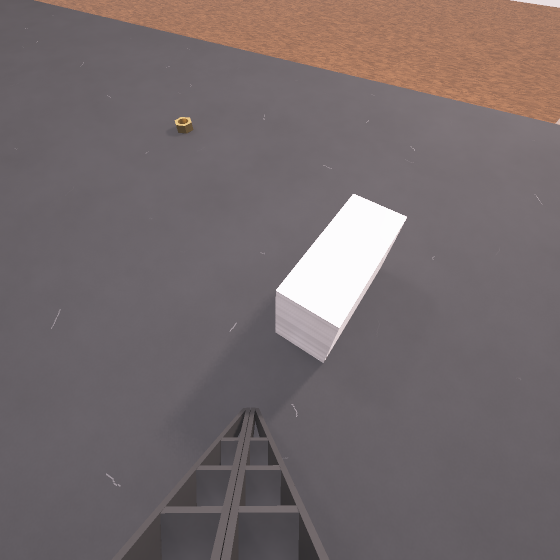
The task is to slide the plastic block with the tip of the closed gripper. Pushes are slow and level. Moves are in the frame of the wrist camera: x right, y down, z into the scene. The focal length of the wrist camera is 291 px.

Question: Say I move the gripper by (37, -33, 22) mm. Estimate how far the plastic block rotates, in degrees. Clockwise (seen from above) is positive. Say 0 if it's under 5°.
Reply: -10

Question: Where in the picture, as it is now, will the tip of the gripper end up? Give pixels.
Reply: (331, 326)

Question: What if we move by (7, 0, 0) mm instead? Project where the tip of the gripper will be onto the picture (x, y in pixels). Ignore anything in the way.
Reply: (268, 413)
